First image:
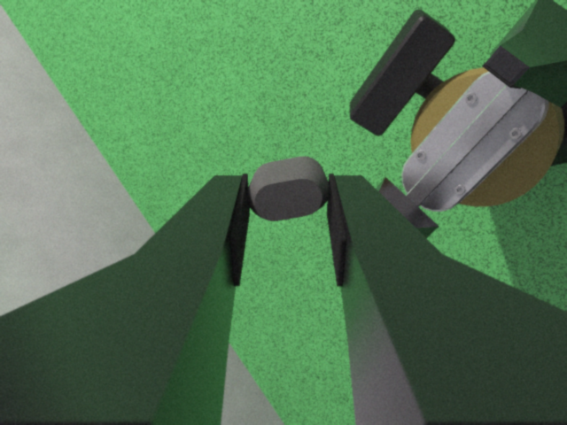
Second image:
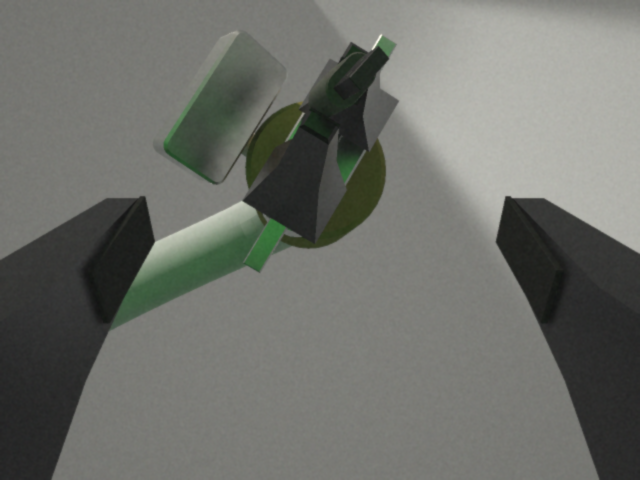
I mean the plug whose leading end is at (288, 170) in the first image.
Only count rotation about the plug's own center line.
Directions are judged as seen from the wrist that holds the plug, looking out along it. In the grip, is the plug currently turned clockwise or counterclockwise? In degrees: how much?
counterclockwise, 11°
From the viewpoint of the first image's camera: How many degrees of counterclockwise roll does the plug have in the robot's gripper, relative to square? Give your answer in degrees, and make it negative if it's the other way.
11
